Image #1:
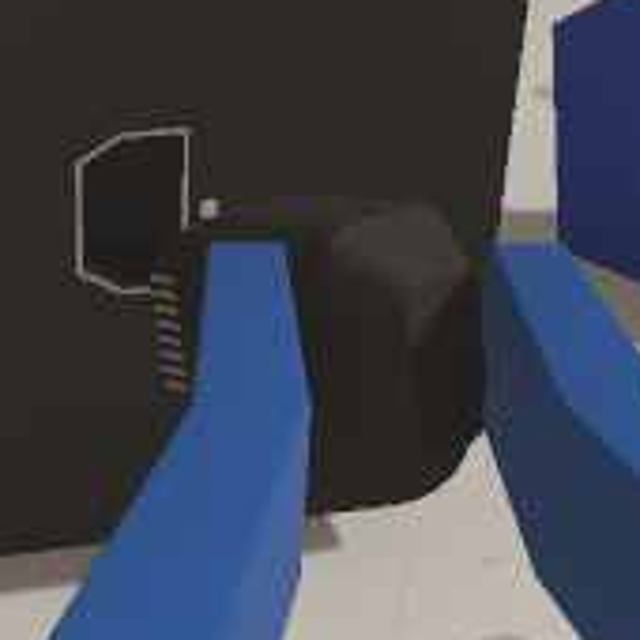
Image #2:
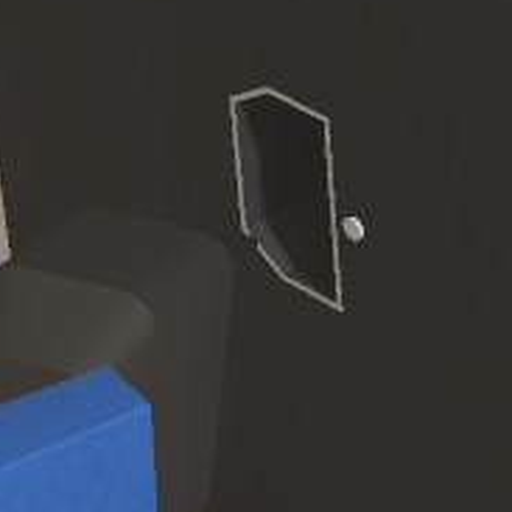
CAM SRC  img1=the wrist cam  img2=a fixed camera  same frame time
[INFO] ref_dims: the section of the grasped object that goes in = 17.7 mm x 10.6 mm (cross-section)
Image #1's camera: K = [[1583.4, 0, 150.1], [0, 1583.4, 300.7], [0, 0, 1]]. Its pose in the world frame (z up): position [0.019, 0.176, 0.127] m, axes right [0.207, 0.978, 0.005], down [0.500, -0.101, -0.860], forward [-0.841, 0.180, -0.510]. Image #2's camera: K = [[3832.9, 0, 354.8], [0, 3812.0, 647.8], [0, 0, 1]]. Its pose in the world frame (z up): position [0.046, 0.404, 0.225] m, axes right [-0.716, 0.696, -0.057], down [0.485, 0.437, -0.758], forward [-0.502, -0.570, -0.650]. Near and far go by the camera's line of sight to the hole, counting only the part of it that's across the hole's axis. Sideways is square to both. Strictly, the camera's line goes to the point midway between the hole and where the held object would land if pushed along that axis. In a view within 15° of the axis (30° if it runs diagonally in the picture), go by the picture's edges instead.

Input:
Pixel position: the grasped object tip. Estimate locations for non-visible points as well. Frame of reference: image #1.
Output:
(197, 316)

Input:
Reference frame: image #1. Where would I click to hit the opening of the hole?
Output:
(132, 214)

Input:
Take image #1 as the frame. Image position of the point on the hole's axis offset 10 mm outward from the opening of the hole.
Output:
(152, 260)

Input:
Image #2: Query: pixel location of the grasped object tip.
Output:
(185, 326)

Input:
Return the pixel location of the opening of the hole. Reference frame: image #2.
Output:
(285, 190)

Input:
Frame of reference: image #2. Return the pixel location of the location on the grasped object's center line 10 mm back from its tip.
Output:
(139, 363)

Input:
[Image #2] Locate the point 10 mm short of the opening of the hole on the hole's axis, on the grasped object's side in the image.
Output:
(195, 242)

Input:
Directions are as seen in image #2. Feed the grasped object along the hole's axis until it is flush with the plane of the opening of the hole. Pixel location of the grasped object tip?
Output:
(318, 247)

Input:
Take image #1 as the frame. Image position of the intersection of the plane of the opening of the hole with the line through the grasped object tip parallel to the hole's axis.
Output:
(165, 245)

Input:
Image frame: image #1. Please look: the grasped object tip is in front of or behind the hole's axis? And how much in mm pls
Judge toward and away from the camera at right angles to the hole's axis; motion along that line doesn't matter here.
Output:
Behind, 5.1 mm

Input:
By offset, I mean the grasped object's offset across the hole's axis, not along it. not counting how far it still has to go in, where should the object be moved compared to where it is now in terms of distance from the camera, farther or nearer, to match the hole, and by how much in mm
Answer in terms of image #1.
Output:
nearer, 5.1 mm

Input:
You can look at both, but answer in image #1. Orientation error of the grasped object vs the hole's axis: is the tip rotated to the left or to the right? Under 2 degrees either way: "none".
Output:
Left

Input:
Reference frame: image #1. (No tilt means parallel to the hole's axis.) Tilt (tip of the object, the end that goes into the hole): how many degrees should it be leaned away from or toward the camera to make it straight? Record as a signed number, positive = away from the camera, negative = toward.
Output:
-9°

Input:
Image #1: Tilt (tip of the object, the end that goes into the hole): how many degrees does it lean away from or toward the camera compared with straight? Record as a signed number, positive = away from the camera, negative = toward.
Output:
9°

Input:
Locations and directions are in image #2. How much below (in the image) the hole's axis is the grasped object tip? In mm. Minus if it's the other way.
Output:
5.4
